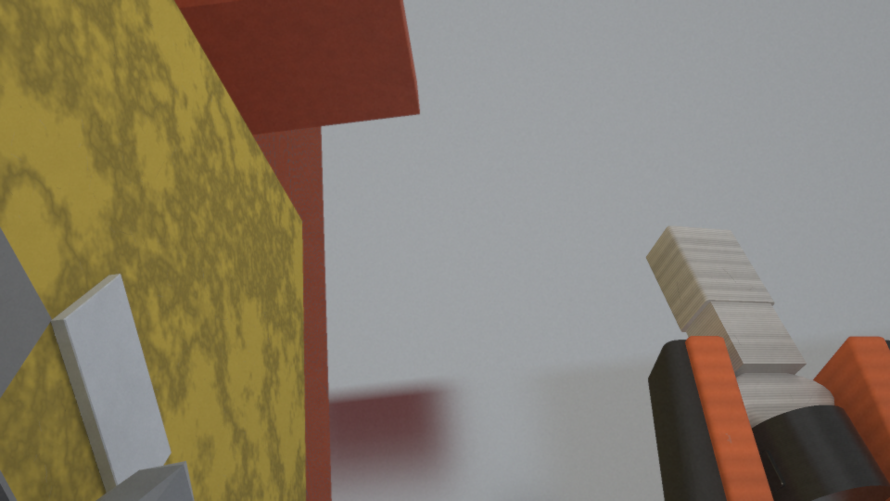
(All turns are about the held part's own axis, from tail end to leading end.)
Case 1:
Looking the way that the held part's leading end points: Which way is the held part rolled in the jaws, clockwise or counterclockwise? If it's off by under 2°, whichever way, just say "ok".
clockwise
